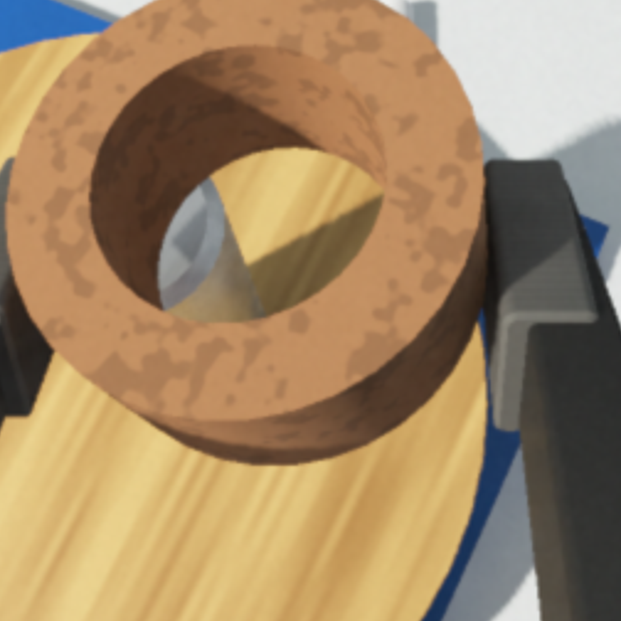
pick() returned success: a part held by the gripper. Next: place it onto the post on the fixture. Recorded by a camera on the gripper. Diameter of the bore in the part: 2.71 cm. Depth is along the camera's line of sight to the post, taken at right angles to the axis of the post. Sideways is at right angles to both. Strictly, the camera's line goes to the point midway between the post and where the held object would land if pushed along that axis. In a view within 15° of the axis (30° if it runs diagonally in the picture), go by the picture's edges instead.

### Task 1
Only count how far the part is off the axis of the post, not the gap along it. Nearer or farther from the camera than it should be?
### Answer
nearer
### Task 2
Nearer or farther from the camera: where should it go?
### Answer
farther
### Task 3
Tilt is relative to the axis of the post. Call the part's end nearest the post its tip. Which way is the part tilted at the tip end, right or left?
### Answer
Right
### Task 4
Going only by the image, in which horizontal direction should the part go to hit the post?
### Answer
Leftward
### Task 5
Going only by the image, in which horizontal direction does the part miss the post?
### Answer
Rightward
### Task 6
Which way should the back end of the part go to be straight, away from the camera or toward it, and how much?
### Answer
Toward the camera, 4 degrees.
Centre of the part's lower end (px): (280, 262)
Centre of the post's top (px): (126, 222)
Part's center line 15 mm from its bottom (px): (249, 205)
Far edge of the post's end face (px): (97, 156)
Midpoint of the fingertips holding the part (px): (278, 212)
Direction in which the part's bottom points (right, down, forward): [0.10, 0.44, 0.89]
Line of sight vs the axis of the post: 26°
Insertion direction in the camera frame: [0.00, 0.42, 0.91]
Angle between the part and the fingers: 57°
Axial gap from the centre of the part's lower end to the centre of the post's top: 20.3 mm
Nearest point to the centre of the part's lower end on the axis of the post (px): (86, 155)
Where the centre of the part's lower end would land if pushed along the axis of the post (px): (297, 317)
